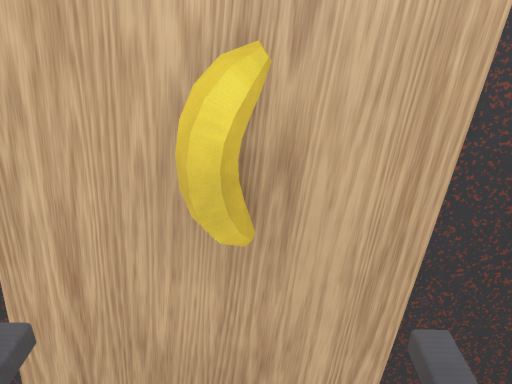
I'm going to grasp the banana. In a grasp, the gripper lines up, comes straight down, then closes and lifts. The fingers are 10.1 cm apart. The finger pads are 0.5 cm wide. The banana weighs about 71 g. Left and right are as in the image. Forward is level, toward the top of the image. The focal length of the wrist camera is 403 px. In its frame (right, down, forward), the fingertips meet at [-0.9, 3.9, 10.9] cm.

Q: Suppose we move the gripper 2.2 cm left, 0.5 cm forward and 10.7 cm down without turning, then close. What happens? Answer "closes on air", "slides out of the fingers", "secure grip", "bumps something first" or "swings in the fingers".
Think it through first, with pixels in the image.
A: Open fingertips: [96, 165] and [297, 167]
Their height above the table: 3.5 cm
Way in: clear.
Between the pads: nothing. They close 0.5 cm short of it.
Answer: closes on air
